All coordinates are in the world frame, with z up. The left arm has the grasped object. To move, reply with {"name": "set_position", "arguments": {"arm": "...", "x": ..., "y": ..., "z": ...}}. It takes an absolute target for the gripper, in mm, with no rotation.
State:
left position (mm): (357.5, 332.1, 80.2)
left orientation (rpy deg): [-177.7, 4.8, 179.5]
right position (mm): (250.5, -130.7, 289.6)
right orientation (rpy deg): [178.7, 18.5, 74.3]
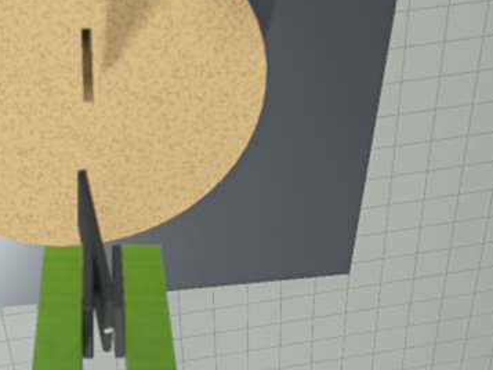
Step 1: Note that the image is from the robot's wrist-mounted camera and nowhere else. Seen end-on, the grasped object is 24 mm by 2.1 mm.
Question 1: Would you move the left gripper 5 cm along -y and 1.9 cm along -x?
{"name": "set_position", "arguments": {"arm": "left", "x": 338.5, "y": 282.1, "z": 80.2}}
